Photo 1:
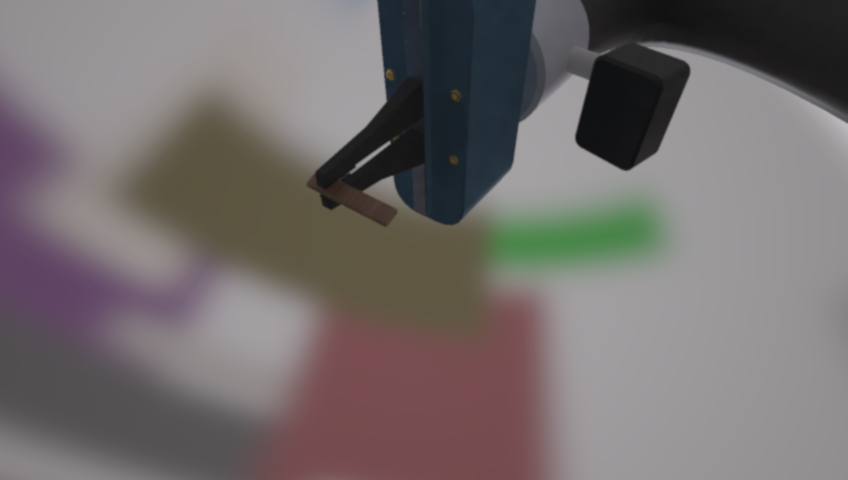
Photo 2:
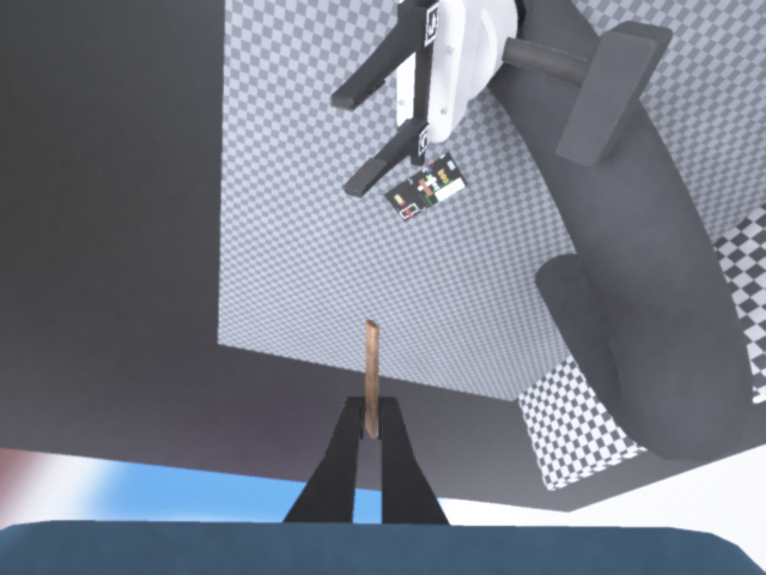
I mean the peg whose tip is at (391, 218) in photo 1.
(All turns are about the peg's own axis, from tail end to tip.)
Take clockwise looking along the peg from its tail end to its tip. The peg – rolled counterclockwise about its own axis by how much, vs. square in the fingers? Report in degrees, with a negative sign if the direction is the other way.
-20
